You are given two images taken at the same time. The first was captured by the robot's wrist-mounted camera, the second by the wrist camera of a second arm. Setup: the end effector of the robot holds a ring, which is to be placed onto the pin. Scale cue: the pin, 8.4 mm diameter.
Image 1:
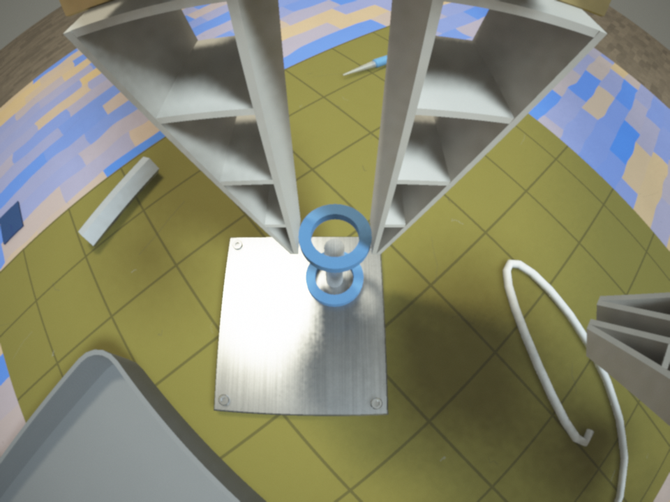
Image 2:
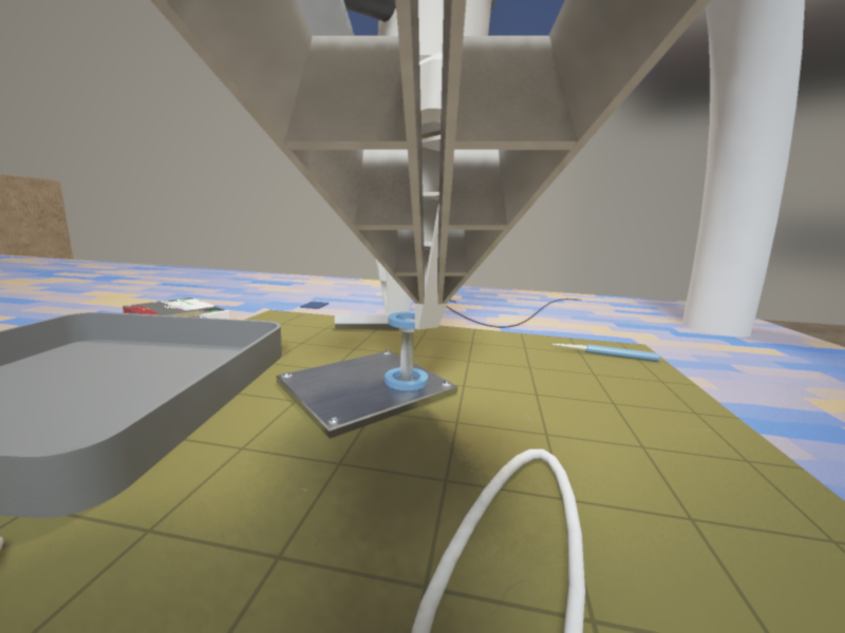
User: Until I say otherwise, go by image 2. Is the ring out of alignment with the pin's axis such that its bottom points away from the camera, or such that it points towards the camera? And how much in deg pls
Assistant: away, 0.1°
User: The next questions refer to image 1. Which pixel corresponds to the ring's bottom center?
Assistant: (335, 239)
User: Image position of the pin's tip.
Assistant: (334, 247)
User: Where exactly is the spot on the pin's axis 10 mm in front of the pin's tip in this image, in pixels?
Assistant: (334, 236)
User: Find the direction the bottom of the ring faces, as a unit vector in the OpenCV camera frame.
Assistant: [0.00, 0.42, 0.91]
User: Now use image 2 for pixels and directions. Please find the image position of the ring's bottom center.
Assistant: (410, 323)
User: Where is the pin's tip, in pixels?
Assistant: (408, 330)
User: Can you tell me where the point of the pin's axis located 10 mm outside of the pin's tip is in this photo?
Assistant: (408, 315)
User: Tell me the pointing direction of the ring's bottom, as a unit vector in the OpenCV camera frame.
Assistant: [-0.05, 0.97, 0.23]
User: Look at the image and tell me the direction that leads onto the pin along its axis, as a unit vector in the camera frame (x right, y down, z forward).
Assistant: [-0.05, 0.97, 0.23]
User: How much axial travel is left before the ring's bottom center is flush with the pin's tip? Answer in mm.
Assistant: 5 mm
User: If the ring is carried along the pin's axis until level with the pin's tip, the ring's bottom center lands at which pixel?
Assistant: (410, 330)
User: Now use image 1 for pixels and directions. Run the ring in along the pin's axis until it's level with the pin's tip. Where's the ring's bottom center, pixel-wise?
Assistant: (335, 245)
